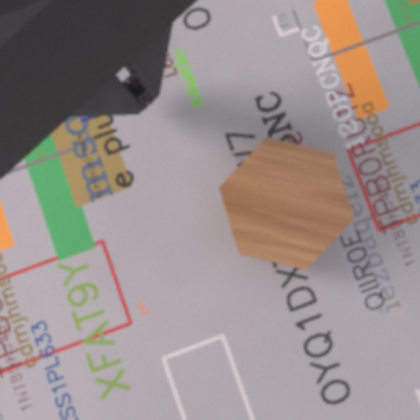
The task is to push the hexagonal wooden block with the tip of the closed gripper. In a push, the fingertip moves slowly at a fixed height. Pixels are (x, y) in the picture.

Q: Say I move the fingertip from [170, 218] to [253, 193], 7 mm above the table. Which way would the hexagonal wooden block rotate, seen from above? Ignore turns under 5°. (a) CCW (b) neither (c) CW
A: c

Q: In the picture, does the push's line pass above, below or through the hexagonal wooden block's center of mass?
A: Above it

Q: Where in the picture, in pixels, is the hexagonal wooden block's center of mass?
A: [286, 204]

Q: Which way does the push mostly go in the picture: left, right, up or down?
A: right
